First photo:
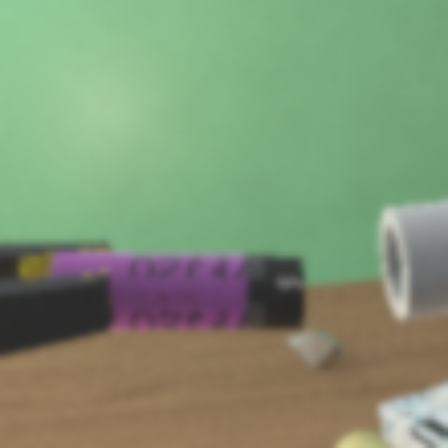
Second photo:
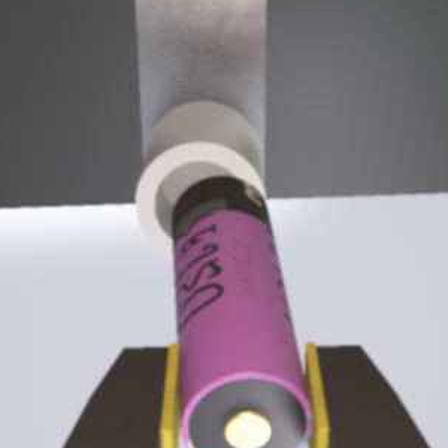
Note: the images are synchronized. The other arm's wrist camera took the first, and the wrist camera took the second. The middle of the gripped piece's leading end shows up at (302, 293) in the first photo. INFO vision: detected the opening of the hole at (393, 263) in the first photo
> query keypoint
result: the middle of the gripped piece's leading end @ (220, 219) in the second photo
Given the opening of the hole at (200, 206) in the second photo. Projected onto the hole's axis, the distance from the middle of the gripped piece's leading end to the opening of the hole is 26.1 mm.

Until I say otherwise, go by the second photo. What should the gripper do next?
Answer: Tilt the gripped piece's tail end 4° left and 7° toward the camera, pivoting on its leading end. Shift the gripped piece 4.5 mm left and 6.9 mm away from the camera. Then push it straight in.
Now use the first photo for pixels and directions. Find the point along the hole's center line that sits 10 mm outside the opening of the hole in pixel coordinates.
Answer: (359, 268)
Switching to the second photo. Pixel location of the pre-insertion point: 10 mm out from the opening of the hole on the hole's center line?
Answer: (199, 221)
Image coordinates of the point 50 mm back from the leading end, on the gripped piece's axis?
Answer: (238, 354)
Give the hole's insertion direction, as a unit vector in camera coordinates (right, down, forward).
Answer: [0.00, -0.48, 0.88]
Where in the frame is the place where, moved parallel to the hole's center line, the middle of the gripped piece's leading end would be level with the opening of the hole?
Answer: (220, 179)
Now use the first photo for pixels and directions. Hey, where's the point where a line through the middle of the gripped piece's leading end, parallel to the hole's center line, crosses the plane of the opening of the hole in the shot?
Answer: (391, 281)
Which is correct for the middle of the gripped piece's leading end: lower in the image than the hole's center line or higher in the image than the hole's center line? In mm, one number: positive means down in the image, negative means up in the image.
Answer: 4.8
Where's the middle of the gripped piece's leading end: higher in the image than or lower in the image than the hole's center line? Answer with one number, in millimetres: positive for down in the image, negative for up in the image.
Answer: 4.8
